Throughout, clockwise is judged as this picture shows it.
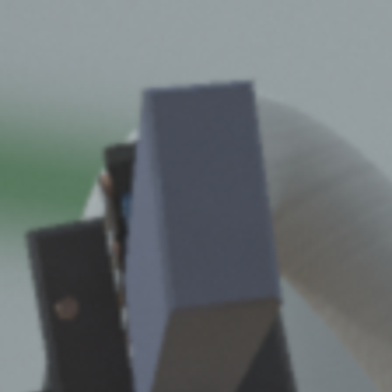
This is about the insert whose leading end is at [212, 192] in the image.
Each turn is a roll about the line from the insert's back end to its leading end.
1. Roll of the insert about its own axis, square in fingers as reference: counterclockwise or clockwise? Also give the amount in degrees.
5 degrees clockwise
